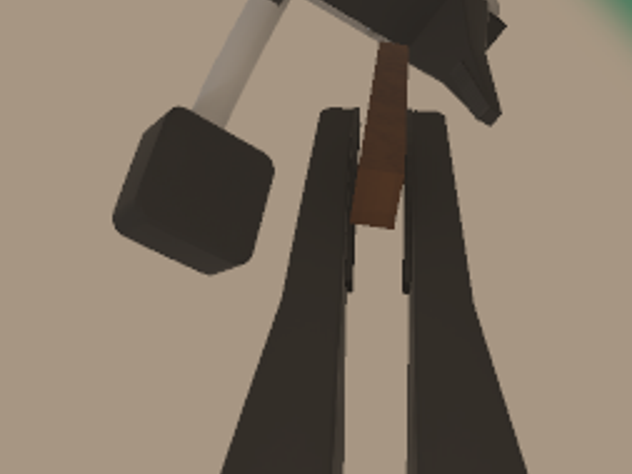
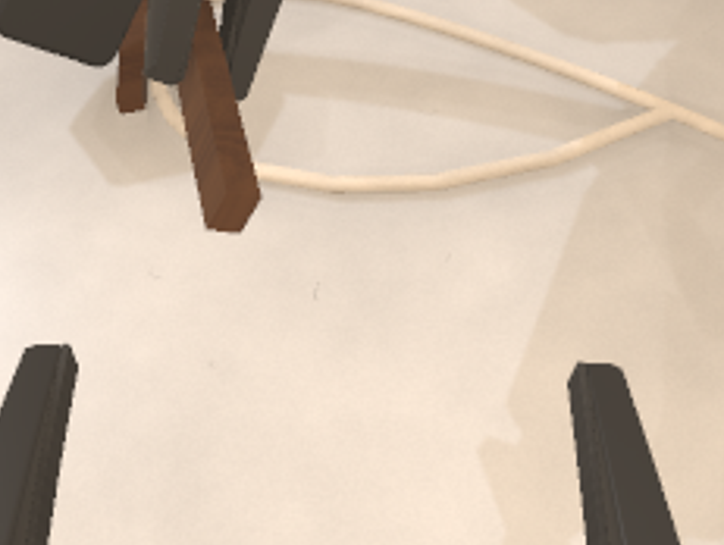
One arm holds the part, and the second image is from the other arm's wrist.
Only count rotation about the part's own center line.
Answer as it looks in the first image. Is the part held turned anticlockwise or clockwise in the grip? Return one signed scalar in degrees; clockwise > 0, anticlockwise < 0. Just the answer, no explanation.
7
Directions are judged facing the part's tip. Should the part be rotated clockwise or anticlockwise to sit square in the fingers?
clockwise
